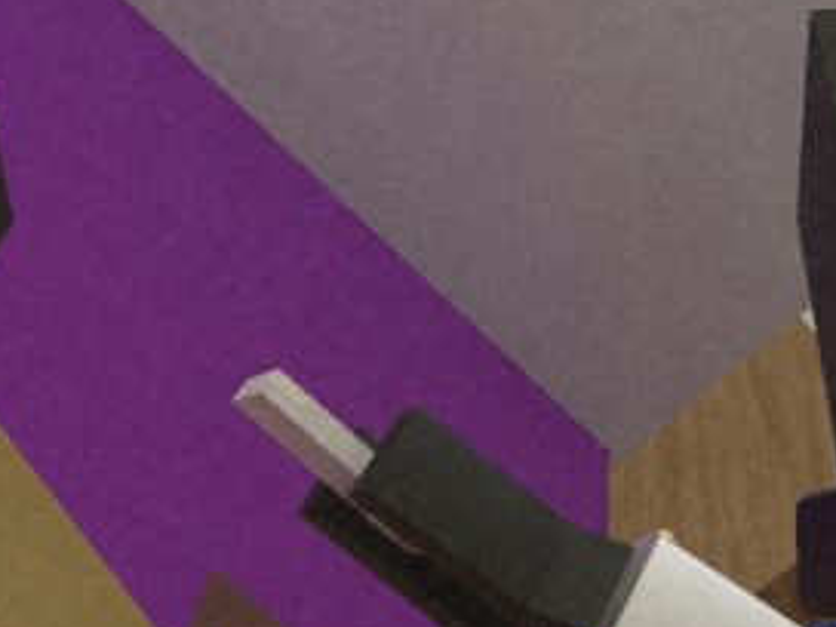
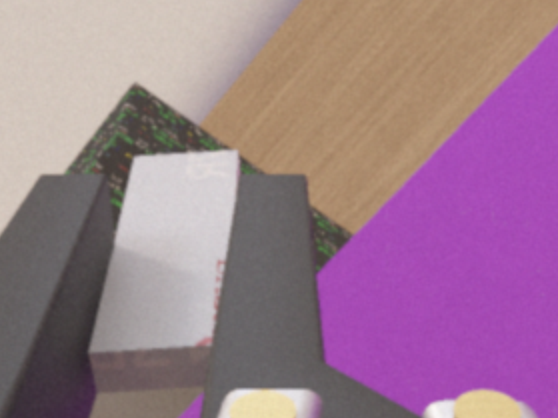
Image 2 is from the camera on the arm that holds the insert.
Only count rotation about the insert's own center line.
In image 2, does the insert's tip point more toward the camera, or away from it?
away
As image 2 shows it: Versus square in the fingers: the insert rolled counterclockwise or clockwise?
counterclockwise
